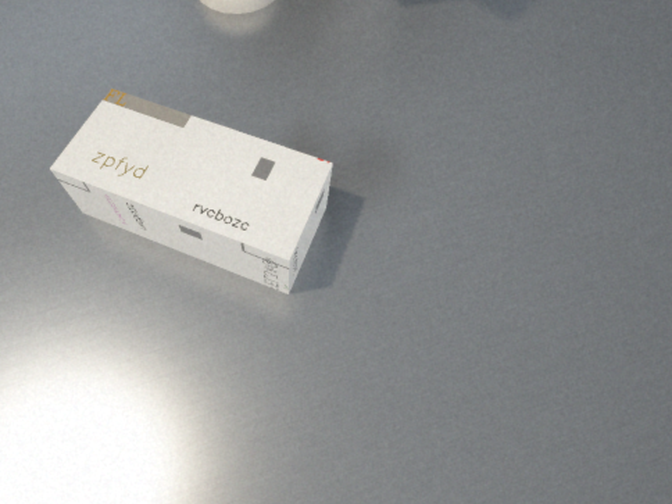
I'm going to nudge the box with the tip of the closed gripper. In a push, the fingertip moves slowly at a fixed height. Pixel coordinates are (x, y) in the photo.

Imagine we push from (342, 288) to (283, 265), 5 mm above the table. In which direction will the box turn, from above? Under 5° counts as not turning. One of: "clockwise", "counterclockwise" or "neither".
neither
